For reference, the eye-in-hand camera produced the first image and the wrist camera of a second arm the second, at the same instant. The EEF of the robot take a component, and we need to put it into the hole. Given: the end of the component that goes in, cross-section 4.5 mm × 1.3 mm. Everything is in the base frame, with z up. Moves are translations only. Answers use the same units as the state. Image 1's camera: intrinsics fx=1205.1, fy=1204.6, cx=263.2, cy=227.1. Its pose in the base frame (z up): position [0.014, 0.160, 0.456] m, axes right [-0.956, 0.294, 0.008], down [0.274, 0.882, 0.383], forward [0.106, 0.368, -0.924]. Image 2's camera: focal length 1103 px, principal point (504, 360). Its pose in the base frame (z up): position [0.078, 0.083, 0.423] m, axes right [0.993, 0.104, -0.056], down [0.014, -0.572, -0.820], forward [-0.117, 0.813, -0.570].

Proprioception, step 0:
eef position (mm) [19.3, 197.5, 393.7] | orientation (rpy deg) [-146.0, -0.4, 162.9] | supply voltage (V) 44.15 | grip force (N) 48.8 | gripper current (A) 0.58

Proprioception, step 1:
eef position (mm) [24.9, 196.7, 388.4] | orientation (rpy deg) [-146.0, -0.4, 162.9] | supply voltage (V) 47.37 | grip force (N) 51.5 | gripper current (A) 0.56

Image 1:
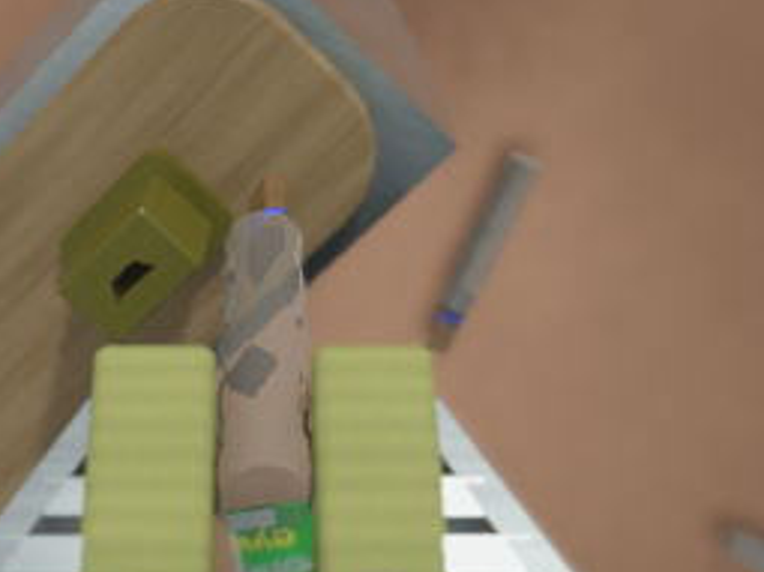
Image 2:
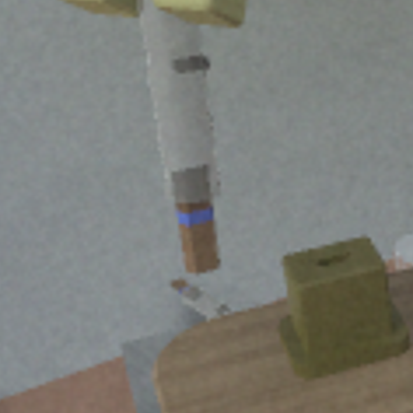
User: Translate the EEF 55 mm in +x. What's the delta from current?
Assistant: [55.0, 0.0, 0.0]
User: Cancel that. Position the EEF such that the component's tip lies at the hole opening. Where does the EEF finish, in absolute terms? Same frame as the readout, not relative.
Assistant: [39.6, 202.2, 386.9]
